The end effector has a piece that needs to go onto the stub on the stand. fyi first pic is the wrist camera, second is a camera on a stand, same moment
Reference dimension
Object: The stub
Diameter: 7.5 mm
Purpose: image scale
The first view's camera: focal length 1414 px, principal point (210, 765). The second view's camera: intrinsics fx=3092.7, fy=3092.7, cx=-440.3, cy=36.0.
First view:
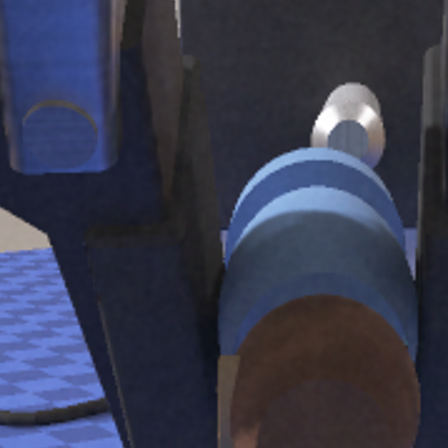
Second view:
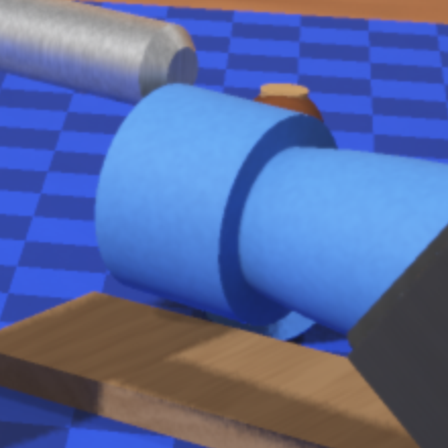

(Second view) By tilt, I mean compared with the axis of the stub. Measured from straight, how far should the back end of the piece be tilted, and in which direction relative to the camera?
2.4°, toward the camera

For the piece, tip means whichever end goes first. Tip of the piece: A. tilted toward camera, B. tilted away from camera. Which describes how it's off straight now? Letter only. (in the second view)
A

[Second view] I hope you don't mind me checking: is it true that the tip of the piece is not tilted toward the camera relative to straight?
No

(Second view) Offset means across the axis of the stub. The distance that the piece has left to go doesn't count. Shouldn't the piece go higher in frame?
Yes

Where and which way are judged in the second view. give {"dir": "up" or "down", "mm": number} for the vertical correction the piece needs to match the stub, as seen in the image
{"dir": "up", "mm": 9.7}
